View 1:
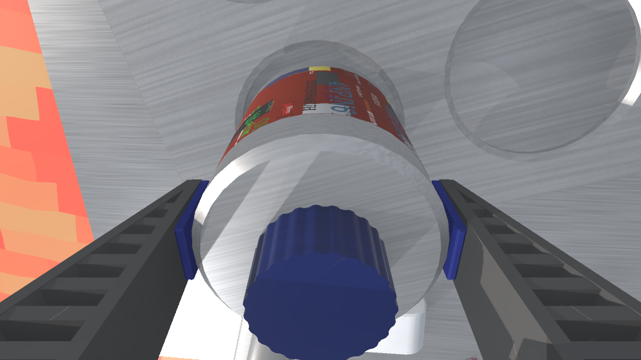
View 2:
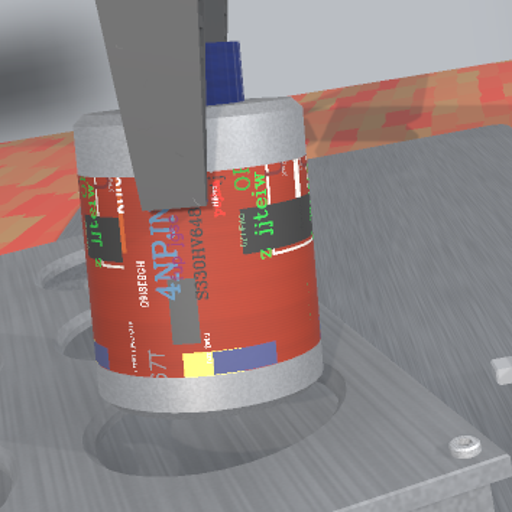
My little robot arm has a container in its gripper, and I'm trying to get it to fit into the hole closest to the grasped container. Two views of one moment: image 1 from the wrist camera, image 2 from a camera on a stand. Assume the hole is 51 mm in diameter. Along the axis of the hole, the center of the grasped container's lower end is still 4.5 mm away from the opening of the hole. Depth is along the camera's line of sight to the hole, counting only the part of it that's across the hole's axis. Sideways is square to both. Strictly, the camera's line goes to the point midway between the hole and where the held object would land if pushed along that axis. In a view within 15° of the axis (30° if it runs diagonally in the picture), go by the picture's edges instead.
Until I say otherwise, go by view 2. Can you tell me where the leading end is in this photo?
(212, 385)
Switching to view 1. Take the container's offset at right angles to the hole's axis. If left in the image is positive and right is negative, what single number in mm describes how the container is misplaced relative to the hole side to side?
-1.4 mm
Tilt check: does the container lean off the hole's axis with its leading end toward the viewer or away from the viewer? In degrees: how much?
Toward, 3.0°
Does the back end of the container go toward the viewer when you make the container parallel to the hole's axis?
Yes
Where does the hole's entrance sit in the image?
(317, 131)
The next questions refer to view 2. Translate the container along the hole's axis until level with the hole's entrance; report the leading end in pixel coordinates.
(216, 405)
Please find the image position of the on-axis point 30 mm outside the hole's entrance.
(185, 271)
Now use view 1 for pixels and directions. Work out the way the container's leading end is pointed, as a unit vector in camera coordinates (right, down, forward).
[0.00, -0.48, 0.88]
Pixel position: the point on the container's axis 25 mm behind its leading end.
(320, 173)
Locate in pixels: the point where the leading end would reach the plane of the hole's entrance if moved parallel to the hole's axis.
(322, 132)
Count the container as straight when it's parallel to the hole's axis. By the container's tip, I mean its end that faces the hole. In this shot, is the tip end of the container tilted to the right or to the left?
It's tilted to the left.
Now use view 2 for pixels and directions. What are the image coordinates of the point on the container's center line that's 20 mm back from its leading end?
(203, 290)
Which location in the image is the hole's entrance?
(214, 408)
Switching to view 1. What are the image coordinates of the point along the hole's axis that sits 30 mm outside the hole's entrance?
(303, 163)
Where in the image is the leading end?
(320, 136)
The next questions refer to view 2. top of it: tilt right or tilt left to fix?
left
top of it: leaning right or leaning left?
right
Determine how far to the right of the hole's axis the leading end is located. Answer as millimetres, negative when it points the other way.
0.5
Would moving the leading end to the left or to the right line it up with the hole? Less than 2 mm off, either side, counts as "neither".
neither
